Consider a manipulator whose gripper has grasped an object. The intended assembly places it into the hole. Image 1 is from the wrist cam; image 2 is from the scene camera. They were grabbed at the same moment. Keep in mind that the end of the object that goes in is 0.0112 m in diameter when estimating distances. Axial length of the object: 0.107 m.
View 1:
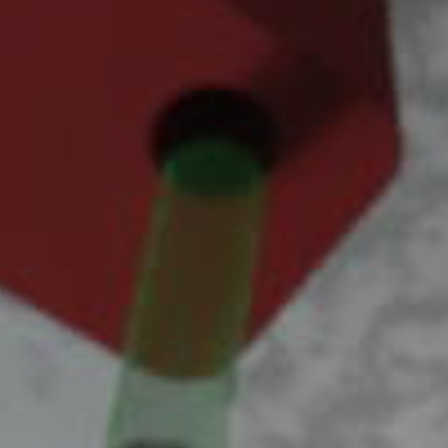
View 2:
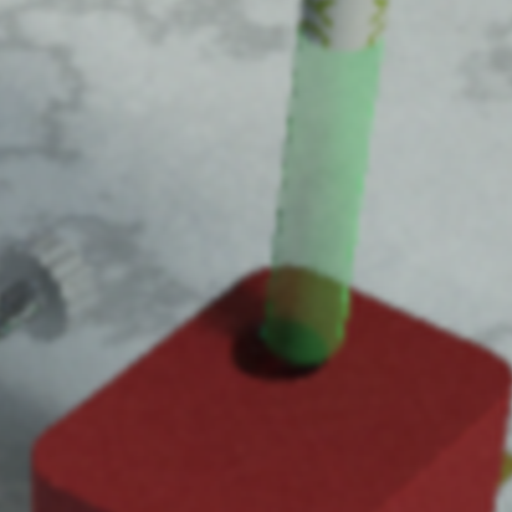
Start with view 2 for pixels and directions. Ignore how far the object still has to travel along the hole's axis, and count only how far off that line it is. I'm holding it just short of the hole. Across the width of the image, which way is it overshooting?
To the right.

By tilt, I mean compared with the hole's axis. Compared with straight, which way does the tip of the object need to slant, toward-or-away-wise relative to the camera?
Toward the camera

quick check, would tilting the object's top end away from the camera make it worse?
no
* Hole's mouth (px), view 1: (214, 142)
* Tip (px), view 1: (214, 177)
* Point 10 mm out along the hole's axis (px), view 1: (211, 187)
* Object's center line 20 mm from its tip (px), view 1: (196, 279)
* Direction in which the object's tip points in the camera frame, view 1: [0.07, -0.65, 0.76]
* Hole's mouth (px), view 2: (276, 349)
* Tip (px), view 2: (302, 340)
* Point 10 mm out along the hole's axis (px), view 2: (281, 293)
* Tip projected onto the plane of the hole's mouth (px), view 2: (301, 350)
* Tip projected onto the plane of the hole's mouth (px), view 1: (215, 169)

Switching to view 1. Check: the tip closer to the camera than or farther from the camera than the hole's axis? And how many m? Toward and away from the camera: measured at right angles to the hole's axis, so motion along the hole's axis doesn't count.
0.004 m farther

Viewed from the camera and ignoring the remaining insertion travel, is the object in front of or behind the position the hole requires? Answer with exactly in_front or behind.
behind
